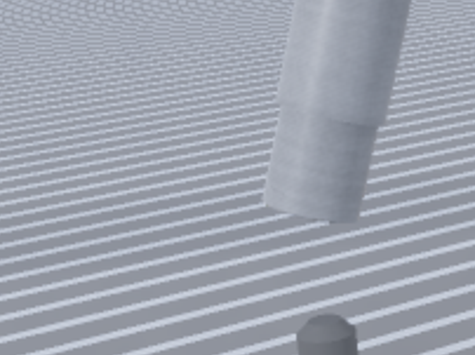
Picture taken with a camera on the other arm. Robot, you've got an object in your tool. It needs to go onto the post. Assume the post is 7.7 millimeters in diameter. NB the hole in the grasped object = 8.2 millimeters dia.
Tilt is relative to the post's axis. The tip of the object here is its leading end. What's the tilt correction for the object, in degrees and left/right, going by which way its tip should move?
17.3° right

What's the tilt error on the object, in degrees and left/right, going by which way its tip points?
17.3° left

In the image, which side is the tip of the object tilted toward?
Left

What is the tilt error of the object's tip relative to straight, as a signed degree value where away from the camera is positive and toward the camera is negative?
-4.3°

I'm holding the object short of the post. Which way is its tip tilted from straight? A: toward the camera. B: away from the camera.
A
